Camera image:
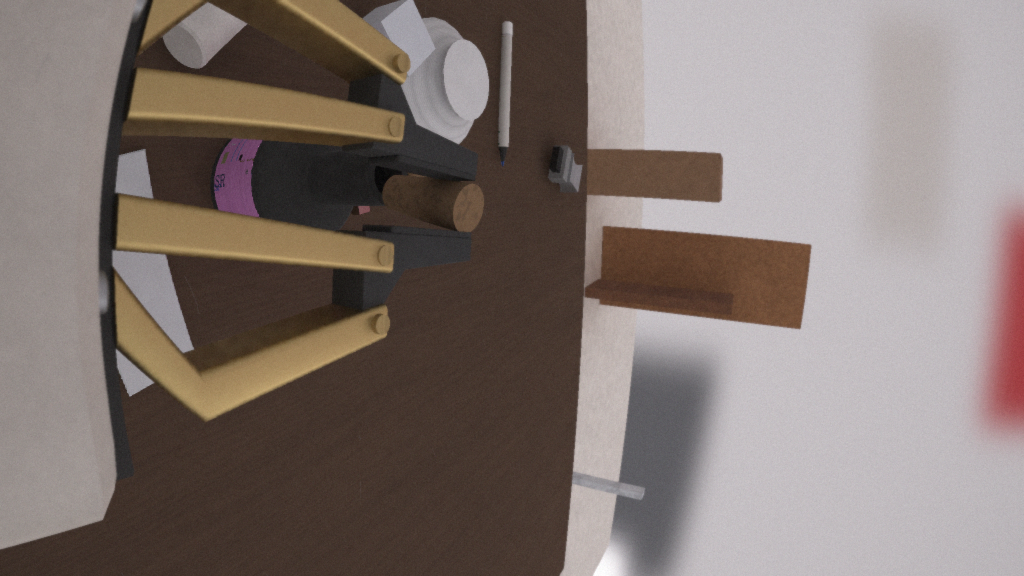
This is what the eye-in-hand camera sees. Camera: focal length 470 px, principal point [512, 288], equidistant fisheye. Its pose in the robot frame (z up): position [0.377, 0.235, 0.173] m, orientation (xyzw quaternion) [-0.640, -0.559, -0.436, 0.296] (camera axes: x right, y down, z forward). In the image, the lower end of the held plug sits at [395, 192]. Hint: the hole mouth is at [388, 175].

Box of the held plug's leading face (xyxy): [382, 175, 407, 209]
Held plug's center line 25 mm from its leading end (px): [456, 205]
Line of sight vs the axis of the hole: 48°
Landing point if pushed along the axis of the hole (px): [382, 192]
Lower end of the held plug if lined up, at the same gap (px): [400, 175]
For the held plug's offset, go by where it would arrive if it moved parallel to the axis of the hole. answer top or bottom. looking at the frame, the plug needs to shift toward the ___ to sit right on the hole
top
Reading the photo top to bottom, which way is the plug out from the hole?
Toward the bottom
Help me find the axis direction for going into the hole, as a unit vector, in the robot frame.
[0.00, 0.00, -1.00]
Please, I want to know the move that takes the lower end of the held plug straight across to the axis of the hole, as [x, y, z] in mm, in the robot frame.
[-5.5, 2.9, 0.0]
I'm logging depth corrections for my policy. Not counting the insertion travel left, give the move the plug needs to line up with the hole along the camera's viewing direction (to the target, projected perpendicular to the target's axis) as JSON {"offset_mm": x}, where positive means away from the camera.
{"offset_mm": 2.9}
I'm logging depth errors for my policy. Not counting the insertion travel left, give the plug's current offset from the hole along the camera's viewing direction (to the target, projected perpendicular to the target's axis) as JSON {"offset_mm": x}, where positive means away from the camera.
{"offset_mm": -2.9}
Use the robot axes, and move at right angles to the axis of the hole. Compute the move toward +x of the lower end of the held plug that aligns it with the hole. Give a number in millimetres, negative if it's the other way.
-5.5
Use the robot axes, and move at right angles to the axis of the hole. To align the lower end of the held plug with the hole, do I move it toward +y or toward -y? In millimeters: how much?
+y, 2.9 mm
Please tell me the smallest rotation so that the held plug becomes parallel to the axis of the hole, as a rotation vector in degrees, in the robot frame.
[-4, -9, 0]
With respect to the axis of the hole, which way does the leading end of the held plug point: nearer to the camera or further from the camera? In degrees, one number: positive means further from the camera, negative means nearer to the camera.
4
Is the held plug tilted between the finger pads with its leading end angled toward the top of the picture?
Yes
